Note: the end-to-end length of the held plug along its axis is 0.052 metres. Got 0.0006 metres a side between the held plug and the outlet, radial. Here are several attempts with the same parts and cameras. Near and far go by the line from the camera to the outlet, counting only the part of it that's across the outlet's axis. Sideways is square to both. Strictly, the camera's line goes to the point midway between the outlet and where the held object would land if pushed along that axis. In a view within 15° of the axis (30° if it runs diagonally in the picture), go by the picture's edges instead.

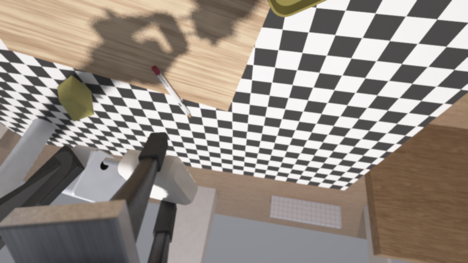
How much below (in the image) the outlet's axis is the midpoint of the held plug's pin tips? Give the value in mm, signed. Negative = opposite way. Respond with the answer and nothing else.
-0.8

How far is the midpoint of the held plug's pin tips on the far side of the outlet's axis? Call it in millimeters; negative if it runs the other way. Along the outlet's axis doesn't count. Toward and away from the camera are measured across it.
-4.9

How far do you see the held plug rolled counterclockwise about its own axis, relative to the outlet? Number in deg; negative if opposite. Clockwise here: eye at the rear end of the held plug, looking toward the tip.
-10.7

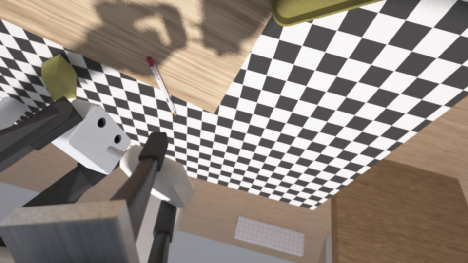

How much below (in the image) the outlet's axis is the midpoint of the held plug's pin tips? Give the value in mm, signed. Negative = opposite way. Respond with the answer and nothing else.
14.3

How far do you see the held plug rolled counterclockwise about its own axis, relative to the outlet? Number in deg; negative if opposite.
-3.0

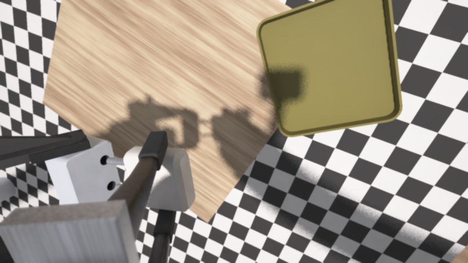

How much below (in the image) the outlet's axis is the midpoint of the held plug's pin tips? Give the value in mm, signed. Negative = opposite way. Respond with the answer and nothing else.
-0.4

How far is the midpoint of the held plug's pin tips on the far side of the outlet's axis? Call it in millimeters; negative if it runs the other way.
0.4

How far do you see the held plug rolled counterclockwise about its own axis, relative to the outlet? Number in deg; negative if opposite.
0.5

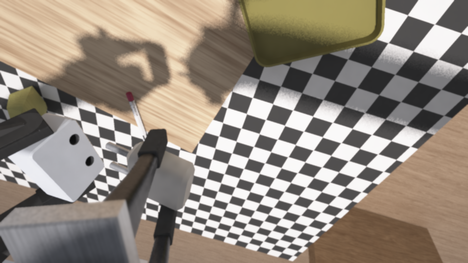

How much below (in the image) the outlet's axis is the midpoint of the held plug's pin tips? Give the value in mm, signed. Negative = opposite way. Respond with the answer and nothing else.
-1.4

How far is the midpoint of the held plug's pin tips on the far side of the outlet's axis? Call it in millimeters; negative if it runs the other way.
6.0

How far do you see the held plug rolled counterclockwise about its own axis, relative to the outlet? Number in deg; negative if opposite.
-3.4

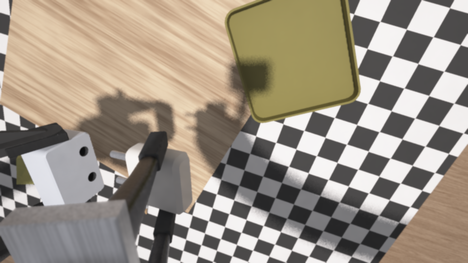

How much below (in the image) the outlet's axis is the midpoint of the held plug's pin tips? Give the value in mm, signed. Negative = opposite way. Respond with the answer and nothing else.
-1.9

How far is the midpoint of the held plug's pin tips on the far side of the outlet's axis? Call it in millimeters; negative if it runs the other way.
4.0

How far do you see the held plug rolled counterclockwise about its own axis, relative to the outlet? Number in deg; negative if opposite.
-1.8
